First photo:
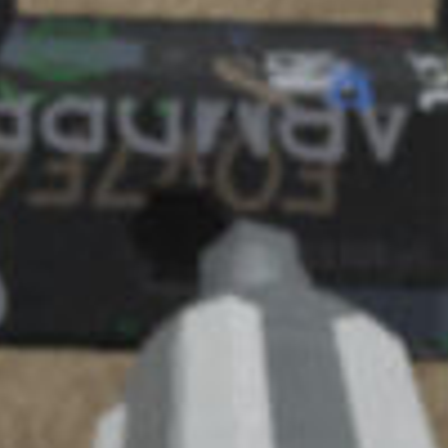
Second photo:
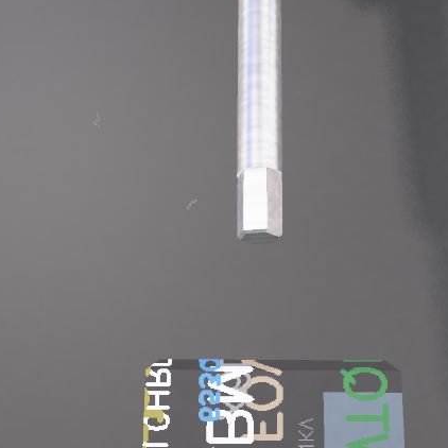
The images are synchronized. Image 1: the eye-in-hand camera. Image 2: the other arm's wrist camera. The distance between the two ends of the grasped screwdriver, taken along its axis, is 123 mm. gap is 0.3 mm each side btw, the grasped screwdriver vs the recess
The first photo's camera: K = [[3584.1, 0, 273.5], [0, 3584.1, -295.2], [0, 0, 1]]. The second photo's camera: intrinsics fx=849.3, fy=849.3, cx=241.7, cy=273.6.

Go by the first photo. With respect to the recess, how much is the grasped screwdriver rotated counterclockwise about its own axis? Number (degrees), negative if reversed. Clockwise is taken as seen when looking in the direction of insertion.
-14
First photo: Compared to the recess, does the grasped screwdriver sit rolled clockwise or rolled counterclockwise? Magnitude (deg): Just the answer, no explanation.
clockwise, 14°
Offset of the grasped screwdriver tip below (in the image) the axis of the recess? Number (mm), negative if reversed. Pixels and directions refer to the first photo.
-1.1
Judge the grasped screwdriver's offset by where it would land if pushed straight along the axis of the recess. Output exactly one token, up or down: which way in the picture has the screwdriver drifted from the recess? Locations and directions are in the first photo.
up
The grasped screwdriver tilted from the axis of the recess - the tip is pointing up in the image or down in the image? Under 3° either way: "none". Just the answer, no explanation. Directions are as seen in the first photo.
none
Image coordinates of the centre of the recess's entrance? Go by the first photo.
[178, 238]
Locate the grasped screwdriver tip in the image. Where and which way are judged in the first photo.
[253, 271]
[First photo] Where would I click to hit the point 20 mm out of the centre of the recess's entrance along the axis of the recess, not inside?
[176, 289]
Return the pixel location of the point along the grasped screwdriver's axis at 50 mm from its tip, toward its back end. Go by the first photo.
[269, 442]
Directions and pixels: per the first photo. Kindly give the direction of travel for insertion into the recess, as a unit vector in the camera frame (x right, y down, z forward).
[-0.02, -0.01, 1.00]
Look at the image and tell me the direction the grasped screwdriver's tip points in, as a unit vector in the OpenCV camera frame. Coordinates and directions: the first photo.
[-0.02, -0.01, 1.00]
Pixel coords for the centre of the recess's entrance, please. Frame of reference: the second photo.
[293, 372]
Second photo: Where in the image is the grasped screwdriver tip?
[259, 238]
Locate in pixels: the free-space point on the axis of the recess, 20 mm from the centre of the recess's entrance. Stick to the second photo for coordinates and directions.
[291, 239]
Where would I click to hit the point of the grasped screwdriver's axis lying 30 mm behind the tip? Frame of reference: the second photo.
[259, 58]
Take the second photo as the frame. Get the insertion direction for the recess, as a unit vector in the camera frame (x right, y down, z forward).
[-0.01, 0.96, -0.28]
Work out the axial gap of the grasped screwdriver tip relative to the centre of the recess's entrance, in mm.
19.7 mm
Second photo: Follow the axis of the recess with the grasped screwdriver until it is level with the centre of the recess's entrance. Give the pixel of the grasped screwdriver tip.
[259, 370]
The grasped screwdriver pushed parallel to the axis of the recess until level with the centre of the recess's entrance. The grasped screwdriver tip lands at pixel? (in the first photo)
[248, 223]
